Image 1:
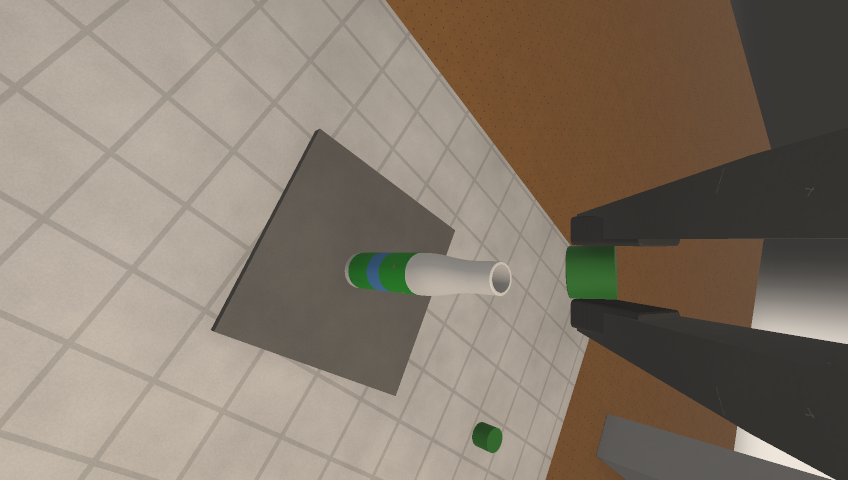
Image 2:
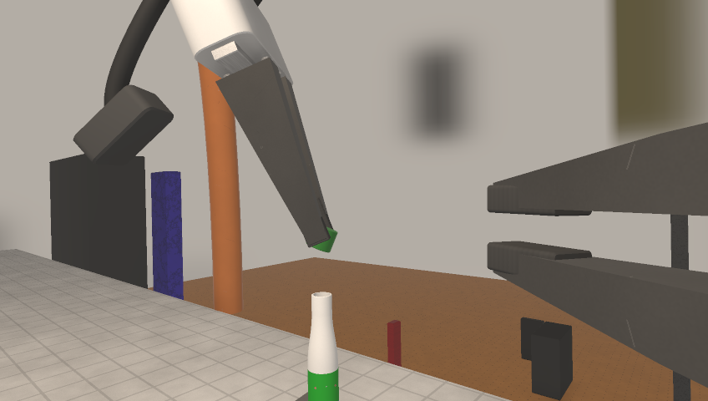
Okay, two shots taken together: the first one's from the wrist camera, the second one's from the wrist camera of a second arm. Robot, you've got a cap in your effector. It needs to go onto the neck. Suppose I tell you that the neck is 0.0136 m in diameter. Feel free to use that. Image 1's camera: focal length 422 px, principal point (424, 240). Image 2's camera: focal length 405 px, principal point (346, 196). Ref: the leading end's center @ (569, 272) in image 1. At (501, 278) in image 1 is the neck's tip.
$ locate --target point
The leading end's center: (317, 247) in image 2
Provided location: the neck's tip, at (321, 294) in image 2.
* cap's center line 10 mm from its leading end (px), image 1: (601, 272)
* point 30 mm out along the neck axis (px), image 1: (571, 282)
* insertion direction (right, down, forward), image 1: [-0.65, 0.02, 0.76]
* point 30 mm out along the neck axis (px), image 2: (320, 249)
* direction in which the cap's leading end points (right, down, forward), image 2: [-0.37, 0.93, 0.01]
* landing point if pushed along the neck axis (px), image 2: (318, 293)
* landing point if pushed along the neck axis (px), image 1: (497, 269)

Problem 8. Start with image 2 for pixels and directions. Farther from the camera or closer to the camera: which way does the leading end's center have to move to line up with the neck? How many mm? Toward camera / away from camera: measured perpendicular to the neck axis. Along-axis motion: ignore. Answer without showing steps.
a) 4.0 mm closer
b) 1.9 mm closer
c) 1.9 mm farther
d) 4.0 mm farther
a

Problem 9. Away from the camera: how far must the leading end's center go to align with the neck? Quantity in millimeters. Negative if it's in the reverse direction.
-4.0

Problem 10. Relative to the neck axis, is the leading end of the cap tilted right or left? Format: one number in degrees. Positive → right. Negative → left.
-23

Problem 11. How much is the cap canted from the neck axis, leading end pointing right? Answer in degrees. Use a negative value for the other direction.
-23

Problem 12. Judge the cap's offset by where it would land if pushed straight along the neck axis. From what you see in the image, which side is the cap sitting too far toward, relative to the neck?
The left

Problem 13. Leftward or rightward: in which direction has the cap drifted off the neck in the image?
Leftward
